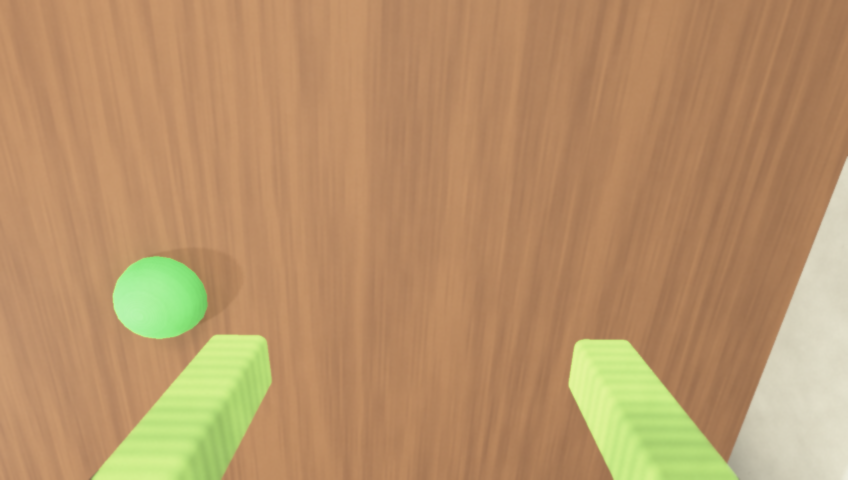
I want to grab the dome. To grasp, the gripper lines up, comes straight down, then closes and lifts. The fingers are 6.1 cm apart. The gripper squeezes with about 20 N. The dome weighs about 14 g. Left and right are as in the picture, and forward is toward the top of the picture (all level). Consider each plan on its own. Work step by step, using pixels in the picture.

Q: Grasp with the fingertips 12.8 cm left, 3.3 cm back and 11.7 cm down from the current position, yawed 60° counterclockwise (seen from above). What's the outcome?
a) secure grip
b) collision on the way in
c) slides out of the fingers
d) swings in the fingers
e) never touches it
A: Open fingertips: (138, 322) and (181, 224)
Their height above the table: 1.5 cm
Way in: a finger hits the dome at (133, 328).
Answer: b

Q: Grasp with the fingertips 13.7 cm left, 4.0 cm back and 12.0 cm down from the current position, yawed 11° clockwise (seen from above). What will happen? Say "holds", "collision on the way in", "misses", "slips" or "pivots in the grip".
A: Open fingertips: (85, 273) and (210, 295)
Their height above the table: 1.2 cm
Way in: clear.
The fingers overlap it by 0.9 cm from their tips.
They meet a corner or a slope.
That's too steep for friction to hold.
Answer: slips
